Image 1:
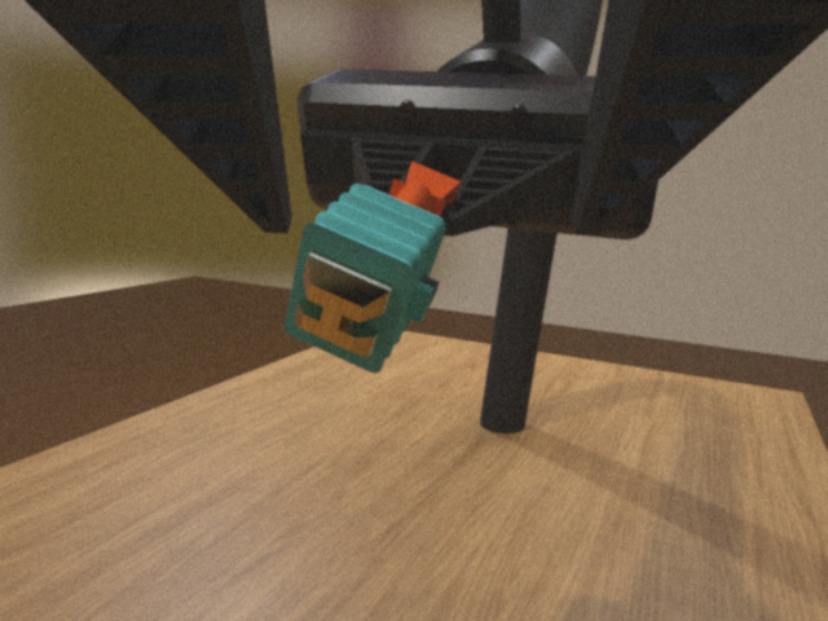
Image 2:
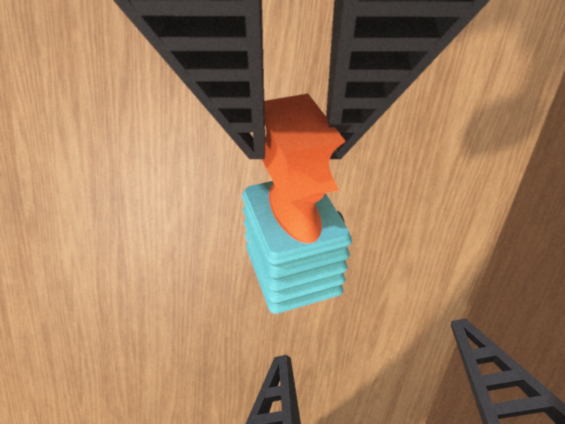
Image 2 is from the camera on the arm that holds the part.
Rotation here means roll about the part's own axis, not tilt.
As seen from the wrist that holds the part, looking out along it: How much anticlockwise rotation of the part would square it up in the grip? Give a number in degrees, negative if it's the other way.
-19
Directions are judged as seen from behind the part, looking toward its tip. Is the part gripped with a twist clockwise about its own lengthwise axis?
no
